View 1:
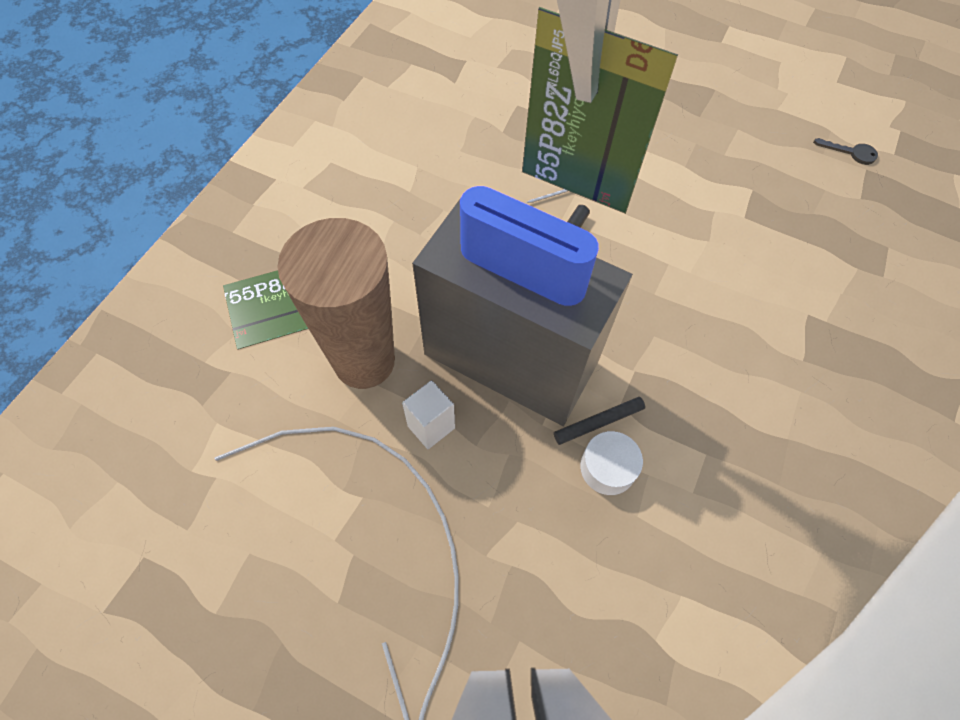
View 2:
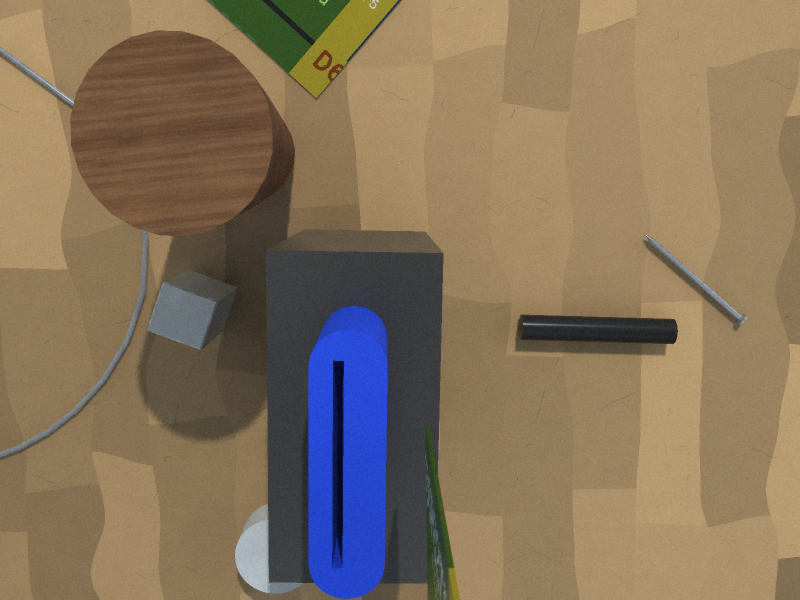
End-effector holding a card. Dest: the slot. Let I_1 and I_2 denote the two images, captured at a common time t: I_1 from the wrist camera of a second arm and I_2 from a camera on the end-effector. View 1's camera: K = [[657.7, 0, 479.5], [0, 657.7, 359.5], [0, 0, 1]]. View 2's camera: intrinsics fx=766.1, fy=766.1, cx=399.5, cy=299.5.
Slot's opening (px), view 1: [525, 226]
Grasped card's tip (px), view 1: [573, 192]
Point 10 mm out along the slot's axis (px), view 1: [527, 213]
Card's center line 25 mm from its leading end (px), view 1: [581, 154]
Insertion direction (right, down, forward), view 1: [-0.02, 0.45, 0.89]
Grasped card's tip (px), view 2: [428, 529]
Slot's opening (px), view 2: [337, 466]
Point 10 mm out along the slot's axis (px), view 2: [335, 481]
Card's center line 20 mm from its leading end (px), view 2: [433, 569]
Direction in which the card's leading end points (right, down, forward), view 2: [-0.02, -0.15, 0.99]
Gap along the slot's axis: 8.5 mm
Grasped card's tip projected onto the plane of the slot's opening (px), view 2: [426, 515]
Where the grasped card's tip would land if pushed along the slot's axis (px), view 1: [570, 204]
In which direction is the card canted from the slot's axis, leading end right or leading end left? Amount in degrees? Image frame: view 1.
0 degrees
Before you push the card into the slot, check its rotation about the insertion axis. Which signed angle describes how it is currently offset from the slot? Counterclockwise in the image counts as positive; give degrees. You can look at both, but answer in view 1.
+2°
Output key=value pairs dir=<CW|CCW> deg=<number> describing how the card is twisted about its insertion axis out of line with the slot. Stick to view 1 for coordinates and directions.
dir=CCW deg=2
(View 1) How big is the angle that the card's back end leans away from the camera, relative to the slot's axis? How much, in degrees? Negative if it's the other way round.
0
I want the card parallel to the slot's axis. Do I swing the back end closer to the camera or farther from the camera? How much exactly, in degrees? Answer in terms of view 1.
0 degrees
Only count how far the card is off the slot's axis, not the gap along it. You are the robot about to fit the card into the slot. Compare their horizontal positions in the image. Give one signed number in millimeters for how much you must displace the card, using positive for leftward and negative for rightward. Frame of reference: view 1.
+19.7 mm
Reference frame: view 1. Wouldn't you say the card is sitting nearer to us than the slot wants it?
No
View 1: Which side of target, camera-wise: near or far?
Far.
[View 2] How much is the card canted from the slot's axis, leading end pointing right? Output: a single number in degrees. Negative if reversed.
0
